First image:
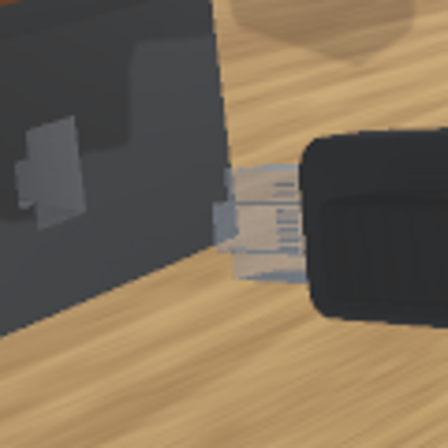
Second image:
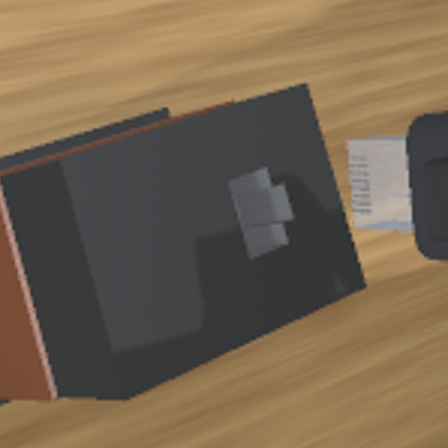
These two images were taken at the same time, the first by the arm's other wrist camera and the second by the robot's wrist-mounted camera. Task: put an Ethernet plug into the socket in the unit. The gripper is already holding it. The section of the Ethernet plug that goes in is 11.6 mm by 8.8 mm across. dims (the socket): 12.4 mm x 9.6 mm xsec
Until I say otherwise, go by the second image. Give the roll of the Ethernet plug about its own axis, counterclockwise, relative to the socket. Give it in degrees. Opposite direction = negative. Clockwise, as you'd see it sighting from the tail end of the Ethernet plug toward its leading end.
-9

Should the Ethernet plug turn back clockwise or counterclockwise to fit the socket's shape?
counterclockwise

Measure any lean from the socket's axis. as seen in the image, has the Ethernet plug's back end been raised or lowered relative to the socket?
it's been lowered.

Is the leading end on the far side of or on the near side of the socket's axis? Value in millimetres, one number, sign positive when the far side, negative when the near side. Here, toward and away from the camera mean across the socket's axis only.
-2.1
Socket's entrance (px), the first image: [56, 172]
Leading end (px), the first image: [251, 220]
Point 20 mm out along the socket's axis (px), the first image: [164, 192]
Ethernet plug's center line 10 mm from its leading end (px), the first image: [313, 222]
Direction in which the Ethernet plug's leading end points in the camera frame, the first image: [-0.69, 0.14, 0.71]
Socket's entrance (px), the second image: [258, 212]
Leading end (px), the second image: [368, 180]
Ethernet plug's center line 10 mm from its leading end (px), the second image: [418, 182]
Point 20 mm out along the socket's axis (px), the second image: [332, 201]
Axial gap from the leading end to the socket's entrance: 32.0 mm
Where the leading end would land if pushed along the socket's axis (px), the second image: [245, 202]
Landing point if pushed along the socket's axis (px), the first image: [70, 186]
